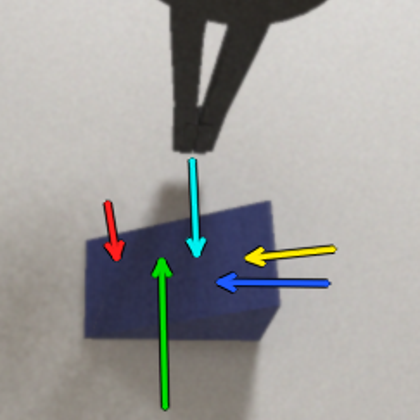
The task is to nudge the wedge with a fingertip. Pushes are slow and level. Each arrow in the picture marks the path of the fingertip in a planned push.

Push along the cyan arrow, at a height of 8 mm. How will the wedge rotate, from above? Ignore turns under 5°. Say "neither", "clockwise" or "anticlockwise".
neither
